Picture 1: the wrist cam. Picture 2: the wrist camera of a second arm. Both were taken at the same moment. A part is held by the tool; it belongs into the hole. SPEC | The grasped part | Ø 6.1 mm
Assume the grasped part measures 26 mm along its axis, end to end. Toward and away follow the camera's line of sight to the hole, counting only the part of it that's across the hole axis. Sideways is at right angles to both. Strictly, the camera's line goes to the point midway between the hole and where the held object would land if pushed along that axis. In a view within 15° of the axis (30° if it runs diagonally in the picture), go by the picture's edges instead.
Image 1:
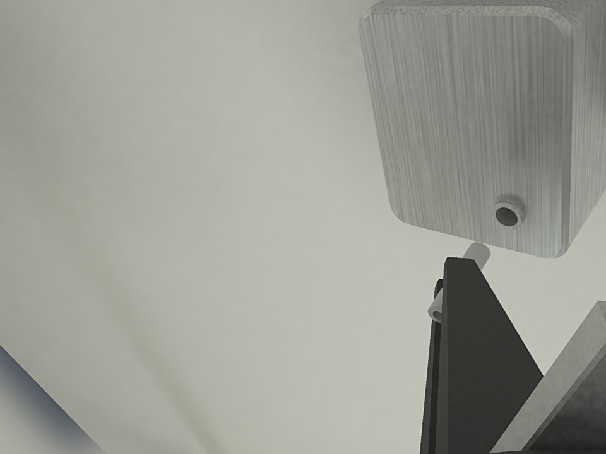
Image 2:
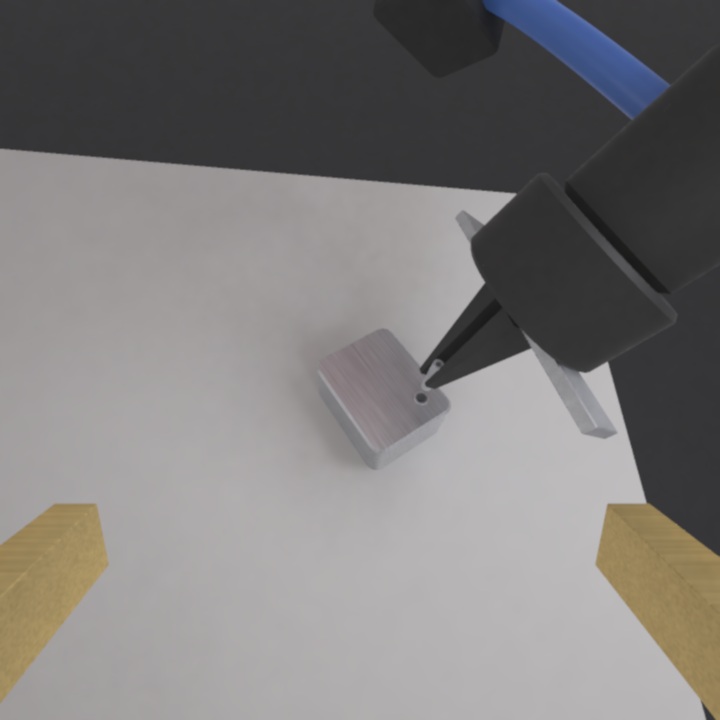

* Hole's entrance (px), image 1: [506, 217]
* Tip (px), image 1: [480, 250]
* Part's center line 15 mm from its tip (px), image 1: [456, 287]
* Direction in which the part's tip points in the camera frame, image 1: [0.56, -0.61, 0.56]
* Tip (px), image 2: [426, 386]
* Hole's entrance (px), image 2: [421, 397]
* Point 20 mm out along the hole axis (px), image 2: [427, 382]
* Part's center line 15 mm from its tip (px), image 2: [433, 374]
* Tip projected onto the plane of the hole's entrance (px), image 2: [421, 398]
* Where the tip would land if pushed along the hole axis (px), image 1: [505, 218]
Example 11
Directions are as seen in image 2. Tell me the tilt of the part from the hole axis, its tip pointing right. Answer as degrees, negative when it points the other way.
-3
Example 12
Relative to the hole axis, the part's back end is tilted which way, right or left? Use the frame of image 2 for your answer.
Right
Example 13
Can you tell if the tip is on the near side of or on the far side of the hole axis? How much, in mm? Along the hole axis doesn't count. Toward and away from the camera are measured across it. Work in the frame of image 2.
0.5 mm to the near side
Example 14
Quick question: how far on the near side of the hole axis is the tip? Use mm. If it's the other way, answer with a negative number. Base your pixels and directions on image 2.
+0.5
